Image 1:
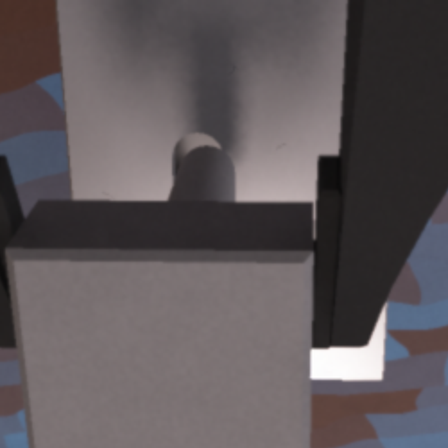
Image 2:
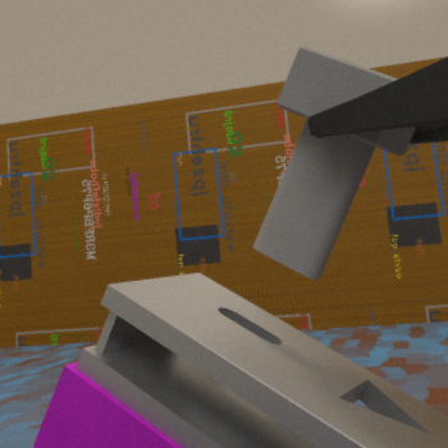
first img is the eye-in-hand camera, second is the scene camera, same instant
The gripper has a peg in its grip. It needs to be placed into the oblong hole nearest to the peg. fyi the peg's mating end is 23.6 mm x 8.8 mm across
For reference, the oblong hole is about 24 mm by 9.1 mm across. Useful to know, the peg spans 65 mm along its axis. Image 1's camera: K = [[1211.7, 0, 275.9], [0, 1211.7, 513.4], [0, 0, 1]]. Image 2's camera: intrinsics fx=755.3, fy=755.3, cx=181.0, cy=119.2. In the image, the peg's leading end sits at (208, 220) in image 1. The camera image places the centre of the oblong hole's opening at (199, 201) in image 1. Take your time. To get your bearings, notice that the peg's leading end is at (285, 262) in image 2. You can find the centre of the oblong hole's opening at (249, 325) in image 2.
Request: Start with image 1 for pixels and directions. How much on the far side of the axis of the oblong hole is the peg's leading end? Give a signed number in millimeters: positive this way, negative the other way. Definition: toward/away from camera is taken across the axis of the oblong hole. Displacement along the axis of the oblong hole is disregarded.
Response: -5

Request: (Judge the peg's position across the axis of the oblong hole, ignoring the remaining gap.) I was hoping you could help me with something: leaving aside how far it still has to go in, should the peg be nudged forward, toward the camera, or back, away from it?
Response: back

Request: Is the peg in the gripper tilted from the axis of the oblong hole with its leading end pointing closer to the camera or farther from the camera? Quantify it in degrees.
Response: 0.4° closer

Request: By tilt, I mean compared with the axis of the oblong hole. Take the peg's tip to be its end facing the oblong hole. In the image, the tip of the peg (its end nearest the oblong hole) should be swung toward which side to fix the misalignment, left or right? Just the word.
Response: left
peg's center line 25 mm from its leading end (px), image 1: (195, 274)
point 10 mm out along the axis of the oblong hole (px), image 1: (195, 218)
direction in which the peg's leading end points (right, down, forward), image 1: [0.03, -0.51, 0.86]
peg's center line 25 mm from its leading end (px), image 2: (316, 190)
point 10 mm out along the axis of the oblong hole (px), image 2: (261, 297)
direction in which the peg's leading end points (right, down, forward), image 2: [-0.38, 0.92, 0.07]
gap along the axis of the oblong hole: 25 mm
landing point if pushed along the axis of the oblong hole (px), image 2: (256, 333)
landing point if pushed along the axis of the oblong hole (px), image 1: (215, 178)

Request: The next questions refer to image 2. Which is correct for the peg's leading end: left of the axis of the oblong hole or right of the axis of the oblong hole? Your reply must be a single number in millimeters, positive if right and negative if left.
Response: 3

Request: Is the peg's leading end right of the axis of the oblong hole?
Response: yes

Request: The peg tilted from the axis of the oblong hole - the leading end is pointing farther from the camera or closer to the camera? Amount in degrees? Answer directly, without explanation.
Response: 1.6° closer

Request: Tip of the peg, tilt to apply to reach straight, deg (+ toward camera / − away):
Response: -1.6°
